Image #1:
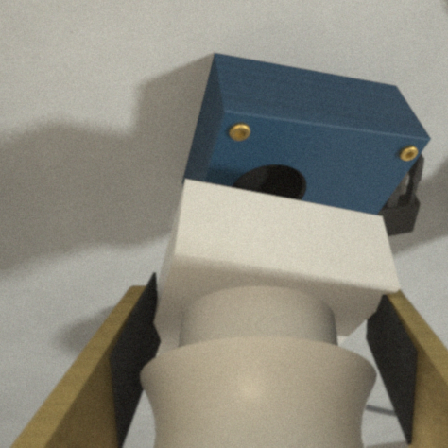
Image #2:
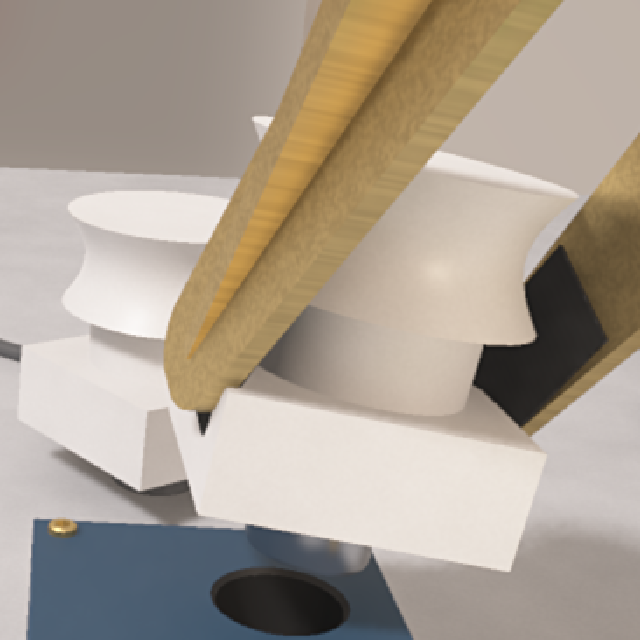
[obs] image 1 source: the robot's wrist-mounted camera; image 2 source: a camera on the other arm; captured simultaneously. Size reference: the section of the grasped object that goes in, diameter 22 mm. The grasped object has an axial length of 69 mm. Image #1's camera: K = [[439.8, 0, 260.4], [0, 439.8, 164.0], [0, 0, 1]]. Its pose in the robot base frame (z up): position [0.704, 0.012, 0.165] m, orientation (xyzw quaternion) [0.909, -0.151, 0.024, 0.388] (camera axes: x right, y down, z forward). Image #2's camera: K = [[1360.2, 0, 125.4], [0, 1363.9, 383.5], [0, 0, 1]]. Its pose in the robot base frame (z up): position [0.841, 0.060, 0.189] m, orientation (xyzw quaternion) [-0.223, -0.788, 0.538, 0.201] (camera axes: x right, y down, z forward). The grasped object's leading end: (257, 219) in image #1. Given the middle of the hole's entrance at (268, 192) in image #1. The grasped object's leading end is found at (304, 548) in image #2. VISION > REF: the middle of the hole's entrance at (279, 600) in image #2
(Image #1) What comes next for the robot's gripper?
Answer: Swing the grasped object's tail end 8.7° to the right, pivoting on its leading end. Shift the grasped object 5.0 mm to the right and 1.4 mm toward the viewer. Then guide it straight in.
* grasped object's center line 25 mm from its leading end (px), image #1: (258, 297)
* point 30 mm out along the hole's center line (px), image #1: (288, 277)
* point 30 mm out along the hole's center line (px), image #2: (301, 439)
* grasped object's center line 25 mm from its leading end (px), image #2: (342, 413)
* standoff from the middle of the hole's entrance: 8.4 mm
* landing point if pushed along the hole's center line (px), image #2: (299, 591)
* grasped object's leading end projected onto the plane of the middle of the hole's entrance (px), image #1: (253, 198)
